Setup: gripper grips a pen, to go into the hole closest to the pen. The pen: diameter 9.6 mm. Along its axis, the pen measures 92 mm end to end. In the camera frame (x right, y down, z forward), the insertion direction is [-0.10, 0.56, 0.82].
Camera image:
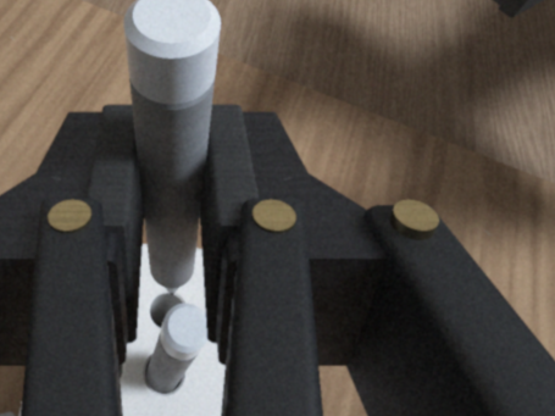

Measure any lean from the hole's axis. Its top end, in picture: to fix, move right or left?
right

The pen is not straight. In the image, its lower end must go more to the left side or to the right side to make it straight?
left

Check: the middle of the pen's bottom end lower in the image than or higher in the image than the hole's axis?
lower

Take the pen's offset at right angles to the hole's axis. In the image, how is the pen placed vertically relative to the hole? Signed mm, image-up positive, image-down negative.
-5 mm

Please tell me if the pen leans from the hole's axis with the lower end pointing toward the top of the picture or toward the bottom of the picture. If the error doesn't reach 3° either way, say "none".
none

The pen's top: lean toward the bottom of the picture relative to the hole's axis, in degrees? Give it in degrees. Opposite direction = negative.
0

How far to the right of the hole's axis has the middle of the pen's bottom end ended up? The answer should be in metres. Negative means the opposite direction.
-0.002

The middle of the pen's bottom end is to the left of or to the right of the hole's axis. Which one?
left
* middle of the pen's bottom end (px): (171, 293)
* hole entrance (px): (167, 310)
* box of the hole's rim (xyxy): [149, 292, 185, 329]
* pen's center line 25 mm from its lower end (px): (171, 257)
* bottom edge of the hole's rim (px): (167, 329)
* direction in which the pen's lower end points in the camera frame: [0.00, 0.56, 0.83]
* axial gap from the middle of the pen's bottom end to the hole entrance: 0.034 m
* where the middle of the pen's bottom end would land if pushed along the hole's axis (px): (160, 327)
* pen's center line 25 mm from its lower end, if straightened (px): (183, 257)
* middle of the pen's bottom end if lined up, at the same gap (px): (179, 273)
